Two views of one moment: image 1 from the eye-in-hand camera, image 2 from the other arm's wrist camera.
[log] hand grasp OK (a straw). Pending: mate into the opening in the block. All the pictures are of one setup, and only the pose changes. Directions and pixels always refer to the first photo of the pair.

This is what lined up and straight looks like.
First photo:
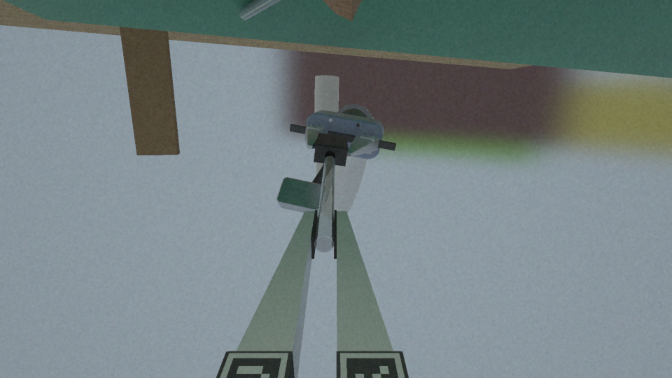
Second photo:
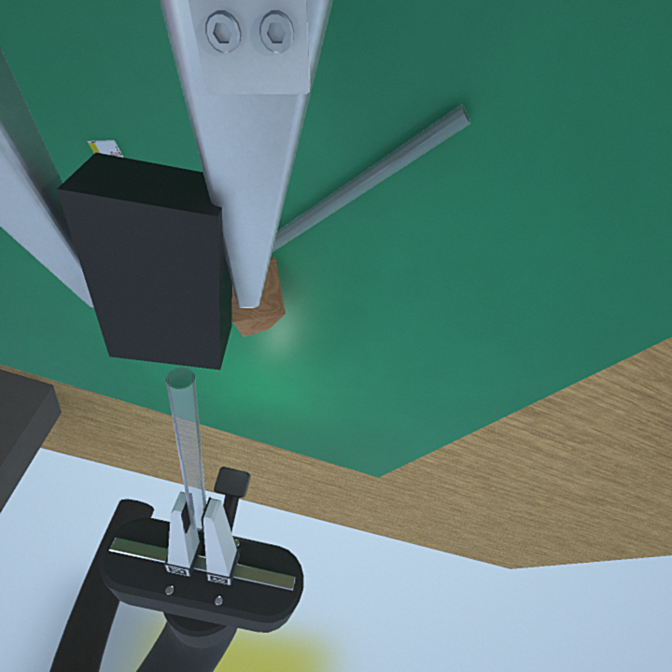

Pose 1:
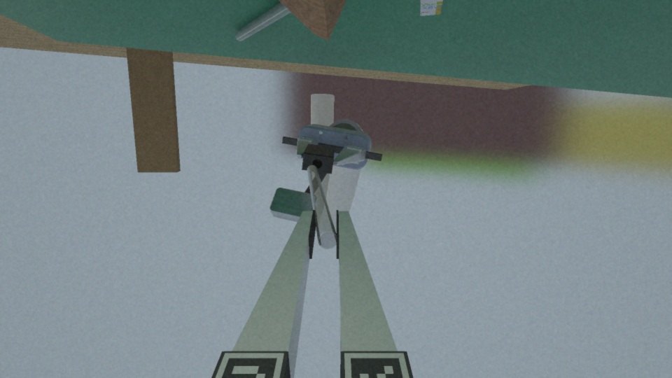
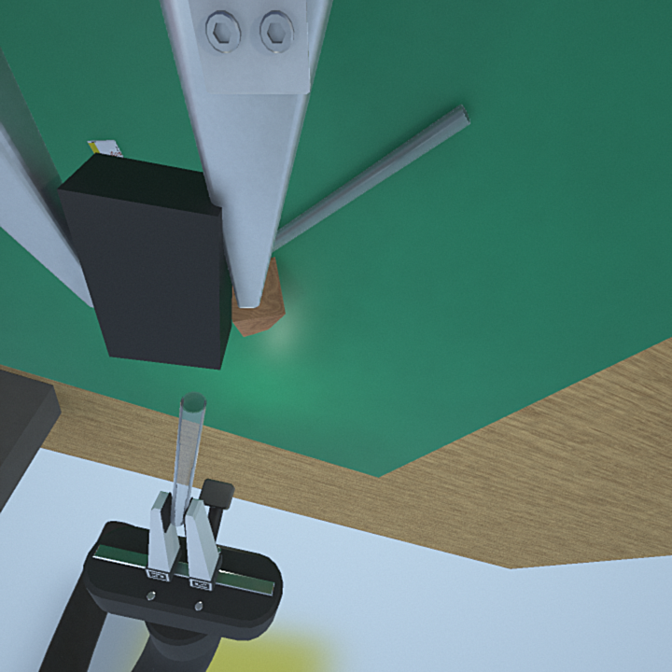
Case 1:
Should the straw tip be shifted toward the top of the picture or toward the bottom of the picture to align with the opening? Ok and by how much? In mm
2.5 mm down
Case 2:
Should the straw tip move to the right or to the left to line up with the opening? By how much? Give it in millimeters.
2.5 mm right
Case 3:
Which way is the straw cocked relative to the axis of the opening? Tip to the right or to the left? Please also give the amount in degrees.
8° left
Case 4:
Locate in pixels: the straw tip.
(312, 170)
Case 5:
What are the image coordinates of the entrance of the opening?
(317, 163)
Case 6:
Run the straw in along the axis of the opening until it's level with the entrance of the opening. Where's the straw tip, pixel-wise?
(314, 161)
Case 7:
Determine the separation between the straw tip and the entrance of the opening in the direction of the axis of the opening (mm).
33.5
